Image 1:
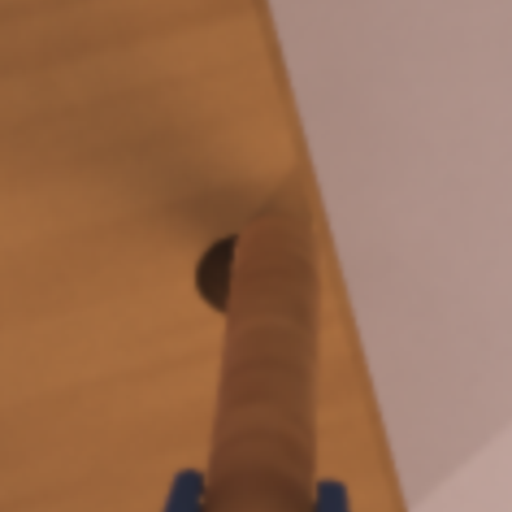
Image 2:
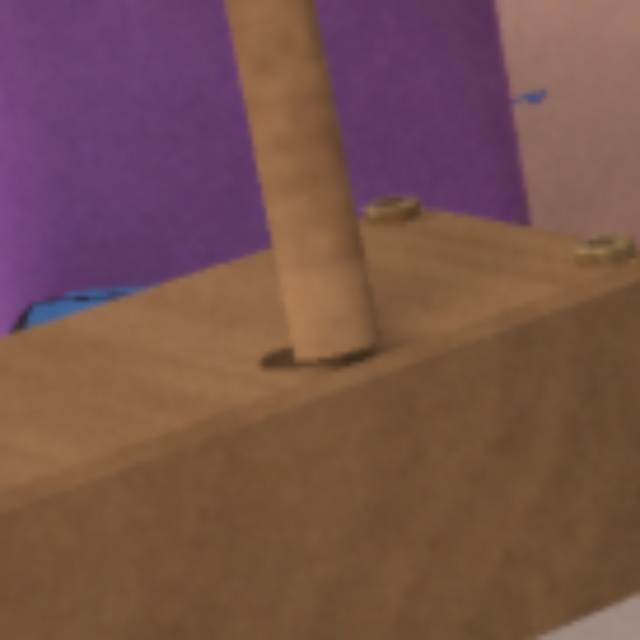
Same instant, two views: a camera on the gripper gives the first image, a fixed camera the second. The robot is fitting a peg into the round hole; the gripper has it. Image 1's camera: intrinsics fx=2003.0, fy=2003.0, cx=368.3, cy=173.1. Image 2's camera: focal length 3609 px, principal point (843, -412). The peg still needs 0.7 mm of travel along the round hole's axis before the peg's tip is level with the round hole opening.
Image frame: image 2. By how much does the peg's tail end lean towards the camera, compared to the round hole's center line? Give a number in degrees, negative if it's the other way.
-8
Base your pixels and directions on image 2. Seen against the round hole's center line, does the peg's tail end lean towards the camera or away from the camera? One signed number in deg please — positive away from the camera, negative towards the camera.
8
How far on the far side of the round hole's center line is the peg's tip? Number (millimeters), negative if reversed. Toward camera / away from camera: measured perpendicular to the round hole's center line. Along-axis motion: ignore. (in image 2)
-2.8
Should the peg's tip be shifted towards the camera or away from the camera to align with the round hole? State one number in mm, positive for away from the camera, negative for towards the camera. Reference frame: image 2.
2.8
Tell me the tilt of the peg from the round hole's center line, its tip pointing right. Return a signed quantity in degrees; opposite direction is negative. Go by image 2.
2
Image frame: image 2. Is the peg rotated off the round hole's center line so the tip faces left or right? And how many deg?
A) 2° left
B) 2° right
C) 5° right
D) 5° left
B
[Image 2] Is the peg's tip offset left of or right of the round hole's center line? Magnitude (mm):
3.2 mm right
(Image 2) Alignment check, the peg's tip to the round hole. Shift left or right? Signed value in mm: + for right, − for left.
-3.2
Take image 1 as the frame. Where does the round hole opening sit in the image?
(240, 275)
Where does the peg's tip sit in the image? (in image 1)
(278, 253)
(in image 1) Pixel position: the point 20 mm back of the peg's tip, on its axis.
(270, 355)
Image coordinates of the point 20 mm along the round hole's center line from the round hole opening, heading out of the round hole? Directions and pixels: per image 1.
(261, 379)
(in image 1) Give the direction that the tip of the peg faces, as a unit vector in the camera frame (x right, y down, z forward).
[-0.01, -0.39, 0.92]
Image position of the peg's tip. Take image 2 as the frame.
(338, 348)
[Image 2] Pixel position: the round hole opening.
(303, 355)
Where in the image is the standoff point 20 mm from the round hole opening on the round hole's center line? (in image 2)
(269, 145)
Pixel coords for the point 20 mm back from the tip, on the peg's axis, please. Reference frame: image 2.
(296, 134)
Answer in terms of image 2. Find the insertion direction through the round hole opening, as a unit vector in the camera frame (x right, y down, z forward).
[0.15, 0.99, 0.08]
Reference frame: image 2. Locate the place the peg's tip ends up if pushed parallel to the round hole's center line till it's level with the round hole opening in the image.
(339, 356)
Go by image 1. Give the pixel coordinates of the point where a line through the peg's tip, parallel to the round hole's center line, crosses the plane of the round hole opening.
(277, 250)
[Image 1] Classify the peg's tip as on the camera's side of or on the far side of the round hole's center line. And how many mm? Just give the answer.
1.7 mm to the camera's side
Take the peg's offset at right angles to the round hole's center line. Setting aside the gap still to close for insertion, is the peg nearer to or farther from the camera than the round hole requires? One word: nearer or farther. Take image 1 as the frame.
nearer
